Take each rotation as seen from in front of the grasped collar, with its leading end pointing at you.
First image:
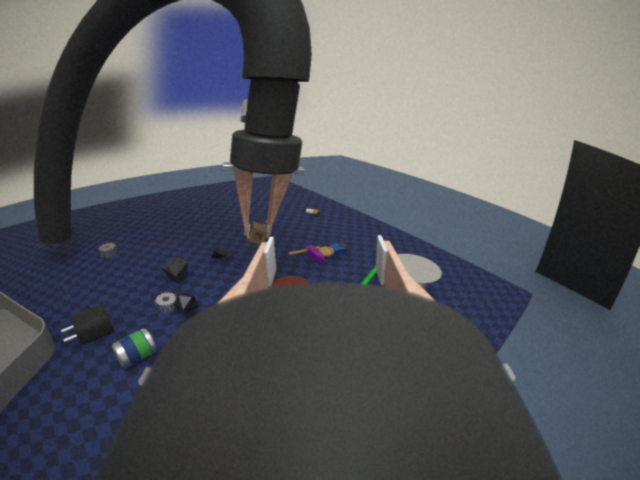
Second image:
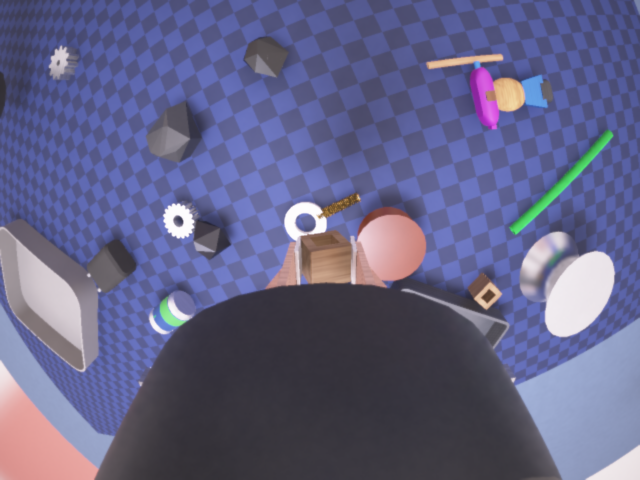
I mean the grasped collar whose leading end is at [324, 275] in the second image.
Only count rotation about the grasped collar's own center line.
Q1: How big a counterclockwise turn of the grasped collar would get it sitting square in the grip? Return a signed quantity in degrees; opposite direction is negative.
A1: +20

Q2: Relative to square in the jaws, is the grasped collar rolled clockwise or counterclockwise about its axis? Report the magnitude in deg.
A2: 20° clockwise
